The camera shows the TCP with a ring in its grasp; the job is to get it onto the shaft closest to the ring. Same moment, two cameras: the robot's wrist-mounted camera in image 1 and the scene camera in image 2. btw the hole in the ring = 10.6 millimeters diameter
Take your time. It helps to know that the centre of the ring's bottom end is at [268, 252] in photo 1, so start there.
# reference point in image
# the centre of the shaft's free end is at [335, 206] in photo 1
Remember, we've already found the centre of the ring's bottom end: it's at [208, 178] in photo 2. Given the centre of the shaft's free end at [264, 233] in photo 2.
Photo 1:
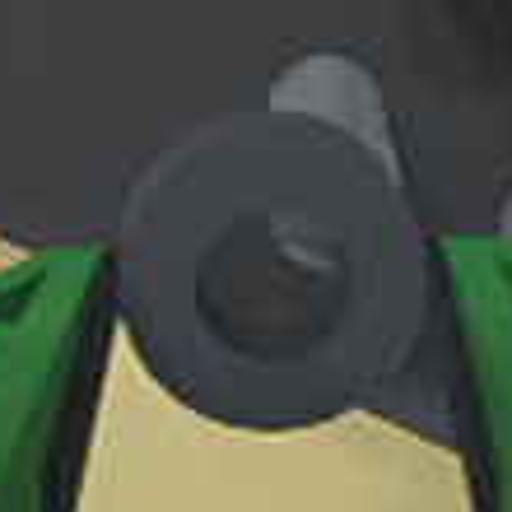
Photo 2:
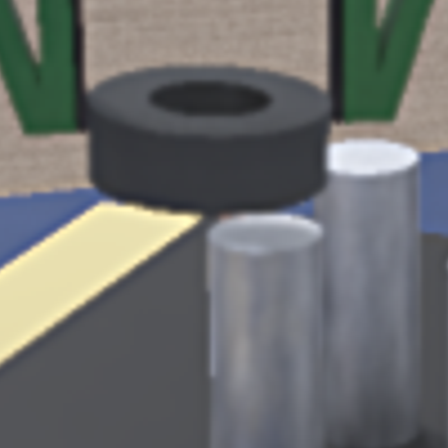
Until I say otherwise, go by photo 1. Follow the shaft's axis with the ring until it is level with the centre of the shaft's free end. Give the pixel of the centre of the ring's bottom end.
[269, 227]
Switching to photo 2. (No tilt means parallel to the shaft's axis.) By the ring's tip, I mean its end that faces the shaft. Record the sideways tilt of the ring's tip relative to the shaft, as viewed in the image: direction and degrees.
Left, 3°
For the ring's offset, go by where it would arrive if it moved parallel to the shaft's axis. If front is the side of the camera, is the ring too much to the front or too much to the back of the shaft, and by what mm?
Too much to the front, 1.7 mm.
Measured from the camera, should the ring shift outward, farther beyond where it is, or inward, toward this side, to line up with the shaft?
Outward
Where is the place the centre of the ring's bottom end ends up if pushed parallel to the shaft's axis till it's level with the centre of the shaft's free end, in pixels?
[210, 241]
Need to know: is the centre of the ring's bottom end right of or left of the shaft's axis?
left
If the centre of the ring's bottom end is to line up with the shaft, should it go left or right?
right
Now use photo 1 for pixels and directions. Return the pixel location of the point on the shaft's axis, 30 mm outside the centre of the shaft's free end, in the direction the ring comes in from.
[350, 356]
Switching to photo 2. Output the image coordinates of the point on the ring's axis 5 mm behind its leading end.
[209, 123]
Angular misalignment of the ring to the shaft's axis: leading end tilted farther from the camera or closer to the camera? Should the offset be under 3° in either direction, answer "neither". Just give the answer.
neither
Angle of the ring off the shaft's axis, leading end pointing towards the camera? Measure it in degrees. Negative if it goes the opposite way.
0
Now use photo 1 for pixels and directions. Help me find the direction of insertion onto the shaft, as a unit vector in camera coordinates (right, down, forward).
[0.01, -0.19, 0.98]
